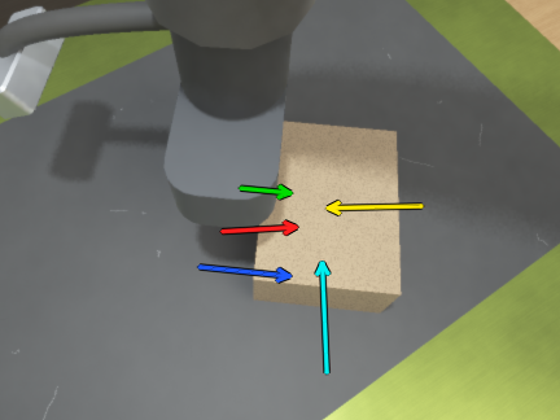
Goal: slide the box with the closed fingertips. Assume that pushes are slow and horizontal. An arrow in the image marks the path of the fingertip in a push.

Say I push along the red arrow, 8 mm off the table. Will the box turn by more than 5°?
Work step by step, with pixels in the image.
The push goes from (222, 231) to (295, 227).
In the image, it goes mostly right.
The center of mass is at (324, 215). Projected to the push's height, it's at (321, 225).
The push's line passes through the center of mass.
Pushing right, through the center of mass, slides it with almost no turn.
Answer: No
